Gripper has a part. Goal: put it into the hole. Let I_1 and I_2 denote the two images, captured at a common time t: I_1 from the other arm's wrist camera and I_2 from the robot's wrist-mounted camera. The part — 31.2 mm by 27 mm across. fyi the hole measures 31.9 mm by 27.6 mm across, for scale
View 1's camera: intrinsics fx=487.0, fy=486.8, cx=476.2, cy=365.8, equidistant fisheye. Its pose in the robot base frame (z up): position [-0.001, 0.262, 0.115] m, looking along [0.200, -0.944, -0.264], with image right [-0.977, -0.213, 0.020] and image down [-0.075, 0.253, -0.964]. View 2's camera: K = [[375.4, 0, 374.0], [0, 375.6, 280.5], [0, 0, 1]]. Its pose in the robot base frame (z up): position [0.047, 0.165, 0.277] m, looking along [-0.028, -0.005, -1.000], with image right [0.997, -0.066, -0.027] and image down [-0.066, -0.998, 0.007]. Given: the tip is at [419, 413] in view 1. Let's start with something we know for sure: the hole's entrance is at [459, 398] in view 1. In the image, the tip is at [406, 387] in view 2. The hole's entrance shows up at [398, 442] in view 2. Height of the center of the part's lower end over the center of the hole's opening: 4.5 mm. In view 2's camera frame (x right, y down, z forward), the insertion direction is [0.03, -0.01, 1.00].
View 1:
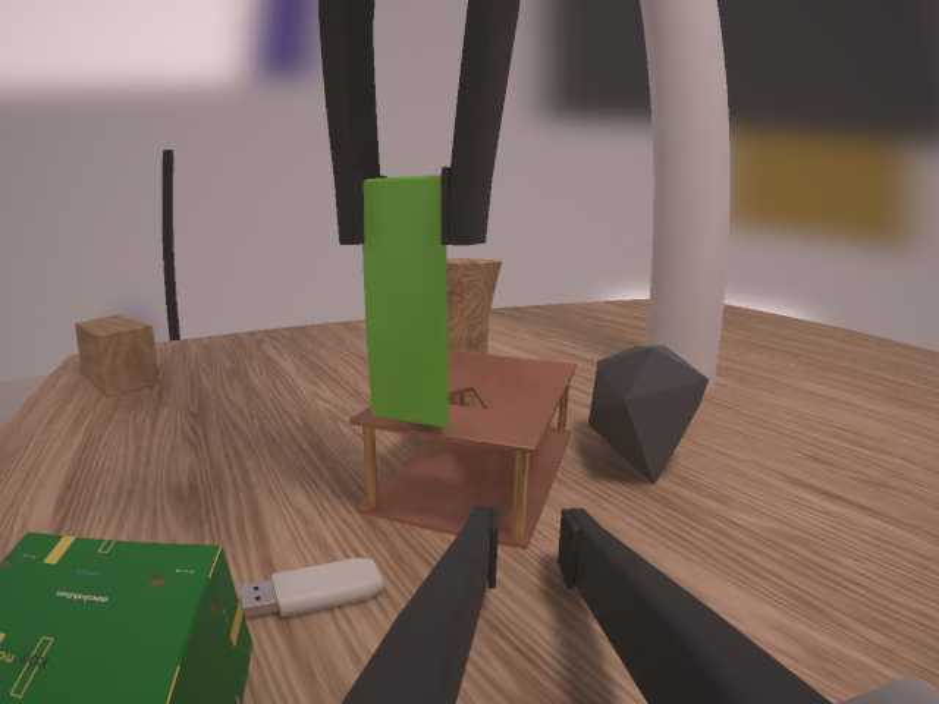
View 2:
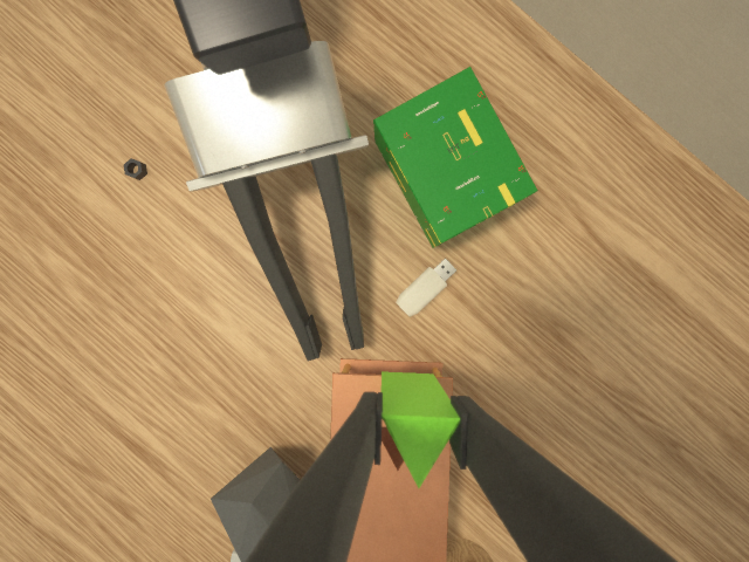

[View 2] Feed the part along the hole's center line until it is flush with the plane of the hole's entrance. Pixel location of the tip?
[406, 385]
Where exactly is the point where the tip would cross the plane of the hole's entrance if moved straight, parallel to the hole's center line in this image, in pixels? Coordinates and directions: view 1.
[419, 424]
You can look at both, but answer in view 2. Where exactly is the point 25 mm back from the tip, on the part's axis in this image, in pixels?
[409, 398]
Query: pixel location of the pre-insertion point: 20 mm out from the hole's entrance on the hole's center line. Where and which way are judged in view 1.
[460, 354]
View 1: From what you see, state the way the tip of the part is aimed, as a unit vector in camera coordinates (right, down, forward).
[0.00, 0.95, 0.31]
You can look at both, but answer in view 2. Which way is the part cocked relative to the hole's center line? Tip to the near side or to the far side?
Far side
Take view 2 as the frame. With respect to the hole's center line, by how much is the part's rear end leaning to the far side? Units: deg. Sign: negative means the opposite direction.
-3
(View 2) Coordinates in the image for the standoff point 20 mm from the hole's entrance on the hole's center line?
[400, 457]
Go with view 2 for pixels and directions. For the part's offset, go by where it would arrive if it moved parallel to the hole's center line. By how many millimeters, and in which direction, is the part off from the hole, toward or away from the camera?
34.3 mm toward the camera
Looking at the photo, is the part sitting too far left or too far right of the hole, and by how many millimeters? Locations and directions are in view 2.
Too far right, 9.3 mm
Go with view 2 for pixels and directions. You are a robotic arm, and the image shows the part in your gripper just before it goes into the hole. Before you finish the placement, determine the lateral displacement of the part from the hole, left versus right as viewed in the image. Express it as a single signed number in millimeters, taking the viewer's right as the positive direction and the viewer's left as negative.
+9.3 mm
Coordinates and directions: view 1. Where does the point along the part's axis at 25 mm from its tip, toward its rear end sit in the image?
[417, 351]
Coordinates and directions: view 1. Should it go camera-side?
No.
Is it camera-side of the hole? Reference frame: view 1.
Yes.
